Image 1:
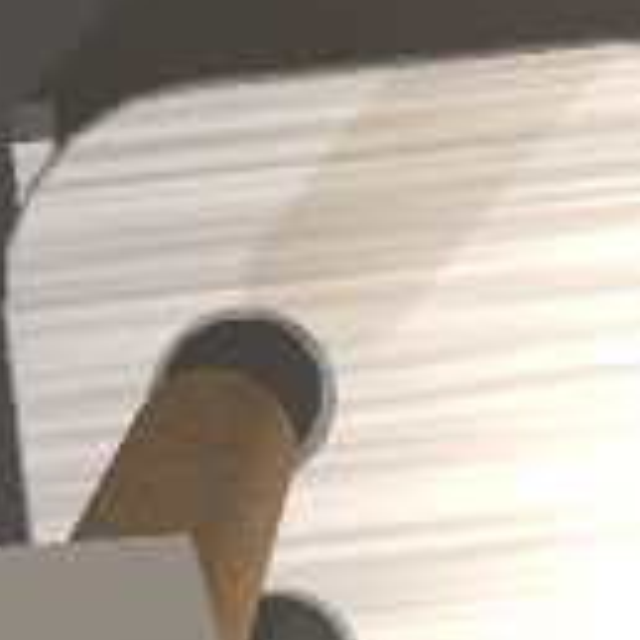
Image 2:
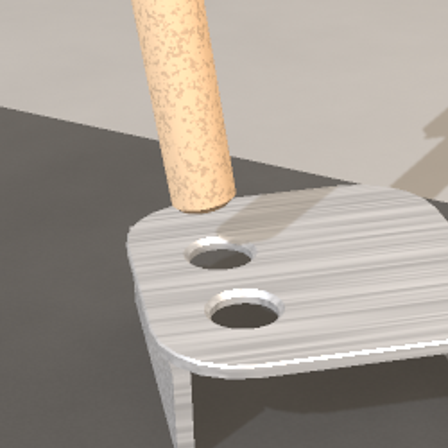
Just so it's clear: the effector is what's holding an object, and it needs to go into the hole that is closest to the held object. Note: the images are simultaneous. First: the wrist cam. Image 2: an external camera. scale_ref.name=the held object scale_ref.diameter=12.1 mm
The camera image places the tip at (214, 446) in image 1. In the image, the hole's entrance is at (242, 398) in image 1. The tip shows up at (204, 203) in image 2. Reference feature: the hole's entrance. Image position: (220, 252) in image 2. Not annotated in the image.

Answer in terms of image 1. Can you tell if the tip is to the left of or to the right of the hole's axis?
Left
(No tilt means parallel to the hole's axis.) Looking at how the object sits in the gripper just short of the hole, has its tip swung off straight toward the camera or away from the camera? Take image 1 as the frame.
Its tip has swung 5.0° away from the camera.
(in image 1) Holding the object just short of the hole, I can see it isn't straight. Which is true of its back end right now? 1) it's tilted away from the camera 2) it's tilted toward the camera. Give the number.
2
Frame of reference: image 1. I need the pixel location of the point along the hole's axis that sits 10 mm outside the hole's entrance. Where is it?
(250, 433)
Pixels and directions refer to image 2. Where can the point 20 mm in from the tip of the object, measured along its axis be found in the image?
(185, 98)
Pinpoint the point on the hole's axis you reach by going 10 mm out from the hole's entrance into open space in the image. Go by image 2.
(218, 204)
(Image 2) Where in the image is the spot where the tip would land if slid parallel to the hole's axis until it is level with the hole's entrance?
(206, 255)
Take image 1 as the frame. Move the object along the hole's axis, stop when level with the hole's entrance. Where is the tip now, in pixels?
(207, 407)
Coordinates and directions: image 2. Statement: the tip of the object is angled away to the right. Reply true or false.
true
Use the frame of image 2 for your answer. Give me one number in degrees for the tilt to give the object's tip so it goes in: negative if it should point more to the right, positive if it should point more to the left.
+7.9°
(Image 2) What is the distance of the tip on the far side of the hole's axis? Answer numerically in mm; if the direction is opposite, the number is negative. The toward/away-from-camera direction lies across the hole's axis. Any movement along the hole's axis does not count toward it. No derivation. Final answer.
-1
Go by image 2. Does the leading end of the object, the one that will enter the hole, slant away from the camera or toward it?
toward
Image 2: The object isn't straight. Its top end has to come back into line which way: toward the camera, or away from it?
toward
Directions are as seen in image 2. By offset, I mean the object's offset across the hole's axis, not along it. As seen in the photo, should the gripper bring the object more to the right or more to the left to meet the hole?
It should bring it more to the right.
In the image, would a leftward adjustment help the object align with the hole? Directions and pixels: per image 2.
No
